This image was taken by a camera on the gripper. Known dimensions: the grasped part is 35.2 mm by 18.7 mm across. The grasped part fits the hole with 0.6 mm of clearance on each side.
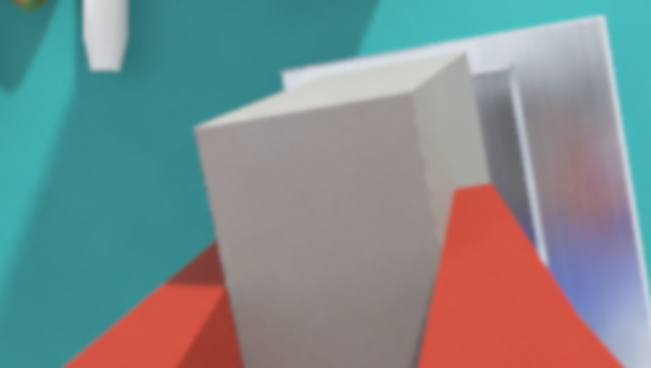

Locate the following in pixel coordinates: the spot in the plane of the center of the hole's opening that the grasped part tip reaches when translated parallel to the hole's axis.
[469, 166]
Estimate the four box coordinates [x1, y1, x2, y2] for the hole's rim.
[401, 68, 540, 280]
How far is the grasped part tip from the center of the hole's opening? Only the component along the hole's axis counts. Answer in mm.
Can't tell exactly when looking along the axis: probably 75 to 104 mm. A look from the side would help.
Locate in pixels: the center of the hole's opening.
[471, 175]
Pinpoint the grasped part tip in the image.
[419, 195]
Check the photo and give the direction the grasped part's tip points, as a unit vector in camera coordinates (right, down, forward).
[0.04, -0.17, 0.98]
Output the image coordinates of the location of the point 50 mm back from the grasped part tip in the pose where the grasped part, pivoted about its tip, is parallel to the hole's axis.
[362, 229]
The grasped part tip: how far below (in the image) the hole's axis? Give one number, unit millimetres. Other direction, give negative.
-1.6
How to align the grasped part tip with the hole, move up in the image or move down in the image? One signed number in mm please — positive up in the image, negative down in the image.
-1.6
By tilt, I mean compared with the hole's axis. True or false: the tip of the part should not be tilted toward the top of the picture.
True
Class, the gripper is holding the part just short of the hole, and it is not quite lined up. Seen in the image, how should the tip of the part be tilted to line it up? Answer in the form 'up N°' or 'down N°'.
down 4.4°
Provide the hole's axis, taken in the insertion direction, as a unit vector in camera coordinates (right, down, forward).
[0.06, -0.09, 0.99]
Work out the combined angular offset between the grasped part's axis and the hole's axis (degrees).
4.5°
